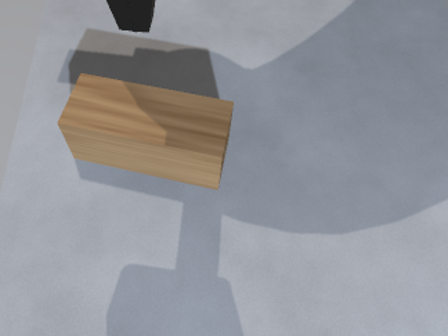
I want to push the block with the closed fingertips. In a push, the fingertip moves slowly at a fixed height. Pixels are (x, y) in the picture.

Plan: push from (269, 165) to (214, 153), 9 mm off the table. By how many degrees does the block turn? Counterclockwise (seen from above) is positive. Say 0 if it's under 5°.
0
